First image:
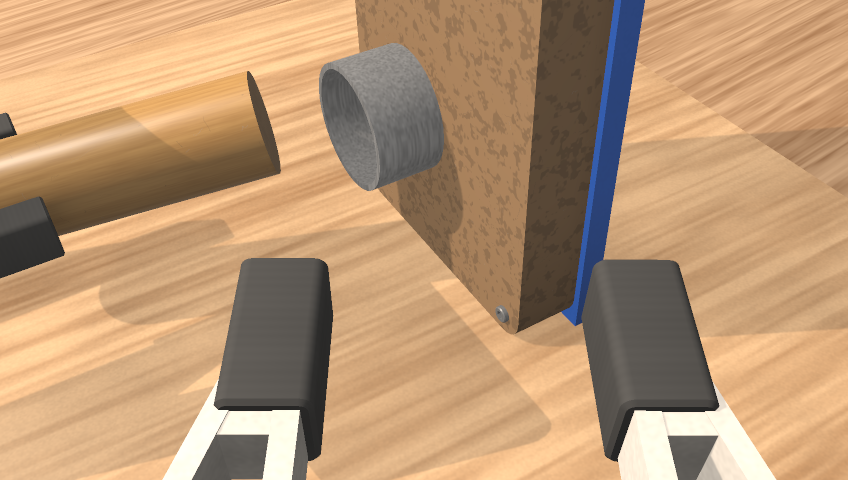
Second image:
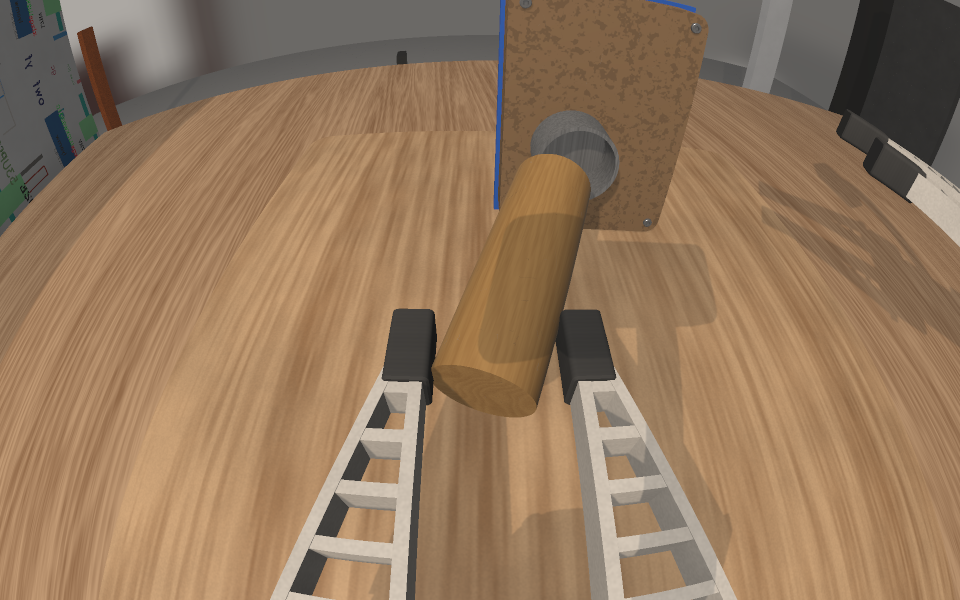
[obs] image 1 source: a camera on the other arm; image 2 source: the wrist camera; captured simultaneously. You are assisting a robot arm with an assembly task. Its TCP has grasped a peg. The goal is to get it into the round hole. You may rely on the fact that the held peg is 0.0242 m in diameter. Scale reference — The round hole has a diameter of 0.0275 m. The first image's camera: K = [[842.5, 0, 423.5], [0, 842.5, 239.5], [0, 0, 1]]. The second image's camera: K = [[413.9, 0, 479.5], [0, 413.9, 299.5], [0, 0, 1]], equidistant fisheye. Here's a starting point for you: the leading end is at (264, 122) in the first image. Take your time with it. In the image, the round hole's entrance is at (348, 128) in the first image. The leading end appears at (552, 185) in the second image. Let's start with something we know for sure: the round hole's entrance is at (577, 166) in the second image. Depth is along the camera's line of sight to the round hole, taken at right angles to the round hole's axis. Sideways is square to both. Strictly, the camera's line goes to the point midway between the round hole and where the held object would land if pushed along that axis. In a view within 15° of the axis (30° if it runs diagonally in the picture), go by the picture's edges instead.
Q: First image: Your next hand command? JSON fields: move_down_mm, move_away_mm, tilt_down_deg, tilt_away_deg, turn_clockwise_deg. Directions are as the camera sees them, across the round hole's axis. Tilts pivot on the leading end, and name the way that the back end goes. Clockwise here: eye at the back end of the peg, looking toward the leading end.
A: {"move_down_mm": 7.2, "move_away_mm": -8.9, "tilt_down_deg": 3, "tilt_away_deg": -21, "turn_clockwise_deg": 0}

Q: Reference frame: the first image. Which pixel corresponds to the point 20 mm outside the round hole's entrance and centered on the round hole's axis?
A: (266, 156)

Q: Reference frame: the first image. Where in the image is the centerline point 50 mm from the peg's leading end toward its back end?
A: (51, 182)

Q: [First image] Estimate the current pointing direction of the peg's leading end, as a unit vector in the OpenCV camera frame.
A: [0.96, -0.27, 0.03]

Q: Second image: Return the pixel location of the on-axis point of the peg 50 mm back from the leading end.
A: (509, 315)

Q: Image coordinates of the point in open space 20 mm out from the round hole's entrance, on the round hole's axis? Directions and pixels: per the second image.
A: (590, 196)

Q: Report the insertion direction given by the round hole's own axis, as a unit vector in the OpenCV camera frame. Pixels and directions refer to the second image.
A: [0.00, -0.72, 0.69]

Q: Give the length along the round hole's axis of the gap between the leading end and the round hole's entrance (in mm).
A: 15.6 mm

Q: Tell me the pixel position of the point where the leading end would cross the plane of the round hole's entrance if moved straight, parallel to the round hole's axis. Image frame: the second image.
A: (546, 163)

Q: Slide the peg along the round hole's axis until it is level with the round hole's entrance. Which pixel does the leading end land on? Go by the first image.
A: (325, 102)

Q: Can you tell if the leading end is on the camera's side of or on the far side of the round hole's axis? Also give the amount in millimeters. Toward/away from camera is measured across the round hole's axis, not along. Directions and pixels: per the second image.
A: camera's side, 5.3 mm

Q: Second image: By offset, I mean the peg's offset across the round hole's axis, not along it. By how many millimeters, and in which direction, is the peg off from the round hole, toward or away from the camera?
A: 5.3 mm toward the camera
